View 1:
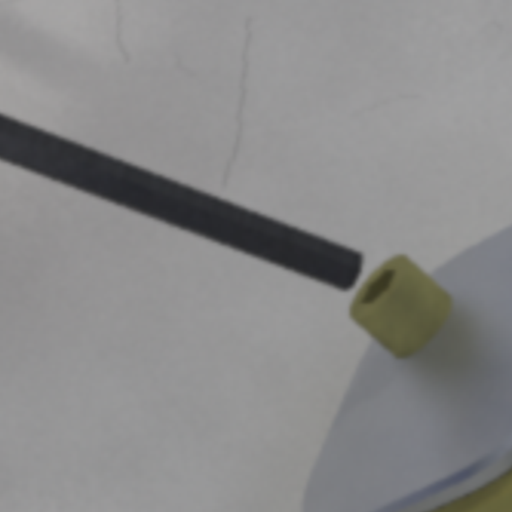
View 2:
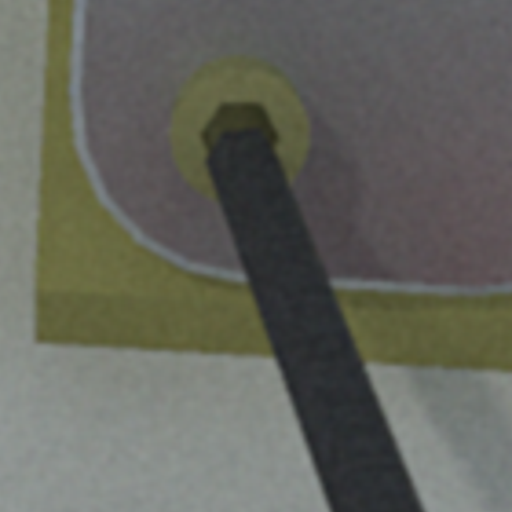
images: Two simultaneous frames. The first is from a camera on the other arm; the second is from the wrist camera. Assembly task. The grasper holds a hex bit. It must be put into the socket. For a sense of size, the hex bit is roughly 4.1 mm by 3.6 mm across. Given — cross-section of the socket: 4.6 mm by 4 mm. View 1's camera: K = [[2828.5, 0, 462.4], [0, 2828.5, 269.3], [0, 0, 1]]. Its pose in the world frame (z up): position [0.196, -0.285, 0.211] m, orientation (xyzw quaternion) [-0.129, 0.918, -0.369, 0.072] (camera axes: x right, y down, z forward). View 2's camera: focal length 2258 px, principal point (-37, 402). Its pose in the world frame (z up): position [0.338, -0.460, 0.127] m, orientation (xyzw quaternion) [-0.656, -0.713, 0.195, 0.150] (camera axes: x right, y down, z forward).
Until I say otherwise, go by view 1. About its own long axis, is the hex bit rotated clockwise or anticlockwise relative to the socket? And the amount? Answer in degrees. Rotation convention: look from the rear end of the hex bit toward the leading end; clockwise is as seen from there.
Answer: anticlockwise, 6 degrees

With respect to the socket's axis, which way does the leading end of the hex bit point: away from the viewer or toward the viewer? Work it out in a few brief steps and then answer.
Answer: If it were straight, the hex bit would be seen about 71° from end-on
It's seen about 78° from end-on
Its rear end leans 78 - 71 = 7° away from the viewer, so its leading end points toward the viewer
Answer: toward

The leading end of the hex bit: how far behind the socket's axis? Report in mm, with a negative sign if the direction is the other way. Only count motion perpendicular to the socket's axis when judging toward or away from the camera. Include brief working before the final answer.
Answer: Leading end at (356, 273), socket at (378, 286)
Gap along the axis ≈ 2.3 mm
Pushed straight in, it lands at (374, 289)
Its miss has a component of 1.6 px away from the viewer
Scale that way ≈ 3.62 px/mm
Offset = 1.6 / 3.62 = 0.4 mm
Answer: 0.4

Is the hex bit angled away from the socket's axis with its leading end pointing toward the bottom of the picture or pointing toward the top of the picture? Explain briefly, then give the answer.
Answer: Leading end at (356, 273)
30 mm back along its center line: (53, 157)
If it were straight, that would be at (119, 63)
The difference has a component of 114.4 px toward the bottom of the picture
At about 11.13 px/mm, that's 114.4 / 11.13 = 10.3 mm
Its rear end leans asin(10.3 / 30) = 20° that way, so its leading end points toward the top of the picture
Answer: up
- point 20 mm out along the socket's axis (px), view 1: (223, 149)
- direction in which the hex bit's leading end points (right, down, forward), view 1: [0.90, 0.35, 0.25]
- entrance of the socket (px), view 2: (239, 137)
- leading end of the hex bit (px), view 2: (240, 155)
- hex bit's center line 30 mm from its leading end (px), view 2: (360, 468)
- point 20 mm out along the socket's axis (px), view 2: (249, 203)
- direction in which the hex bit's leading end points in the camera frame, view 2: [-0.08, -0.56, 0.82]
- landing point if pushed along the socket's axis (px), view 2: (239, 148)
